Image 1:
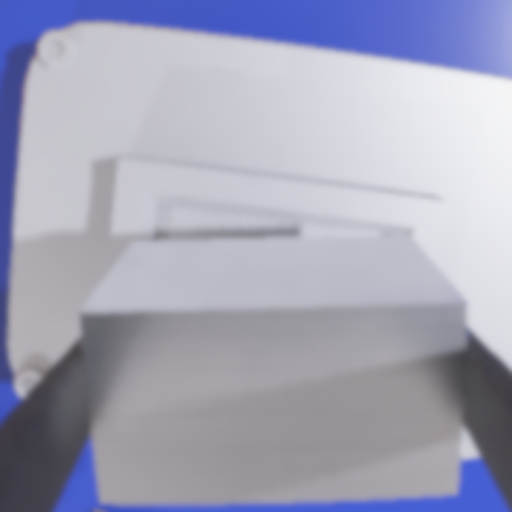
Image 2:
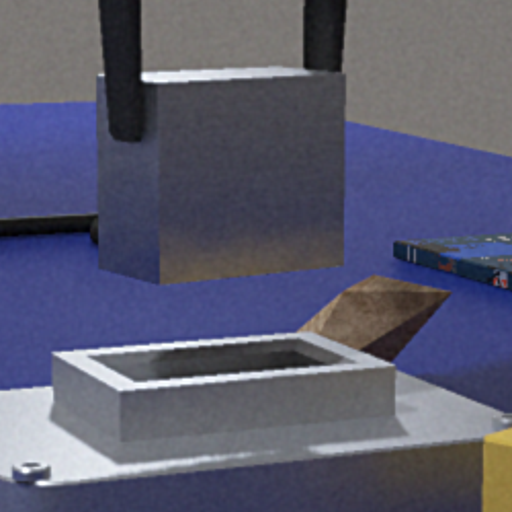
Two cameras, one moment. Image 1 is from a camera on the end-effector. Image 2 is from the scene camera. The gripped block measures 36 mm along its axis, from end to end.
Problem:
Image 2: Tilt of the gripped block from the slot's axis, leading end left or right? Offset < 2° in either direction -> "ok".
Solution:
ok
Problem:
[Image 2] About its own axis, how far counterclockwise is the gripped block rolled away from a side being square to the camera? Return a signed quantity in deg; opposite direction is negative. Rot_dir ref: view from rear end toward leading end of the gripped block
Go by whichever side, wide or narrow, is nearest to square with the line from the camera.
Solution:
32
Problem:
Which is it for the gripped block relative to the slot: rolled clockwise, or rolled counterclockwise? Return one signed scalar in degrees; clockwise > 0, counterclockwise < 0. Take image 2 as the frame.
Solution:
-9
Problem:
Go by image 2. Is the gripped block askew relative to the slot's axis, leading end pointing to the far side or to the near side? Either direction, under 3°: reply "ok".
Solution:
ok
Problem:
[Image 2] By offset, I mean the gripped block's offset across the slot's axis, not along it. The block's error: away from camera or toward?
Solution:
Toward the camera.
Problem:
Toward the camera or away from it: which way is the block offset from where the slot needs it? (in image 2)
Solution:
Toward
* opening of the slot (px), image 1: (269, 290)
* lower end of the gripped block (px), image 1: (273, 313)
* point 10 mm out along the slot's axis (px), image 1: (269, 306)
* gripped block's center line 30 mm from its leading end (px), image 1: (275, 390)
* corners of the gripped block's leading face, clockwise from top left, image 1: (133, 241), (410, 234), (407, 380), (143, 387)
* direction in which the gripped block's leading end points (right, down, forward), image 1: [-0.01, -0.22, 0.98]
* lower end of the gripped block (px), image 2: (221, 267)
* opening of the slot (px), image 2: (220, 359)
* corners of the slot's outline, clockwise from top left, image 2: (97, 356), (293, 340), (346, 361), (141, 379)
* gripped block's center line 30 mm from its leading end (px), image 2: (221, 105)
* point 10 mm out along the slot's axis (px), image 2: (220, 306)
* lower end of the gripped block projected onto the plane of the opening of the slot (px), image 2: (221, 360)
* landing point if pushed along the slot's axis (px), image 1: (273, 283)
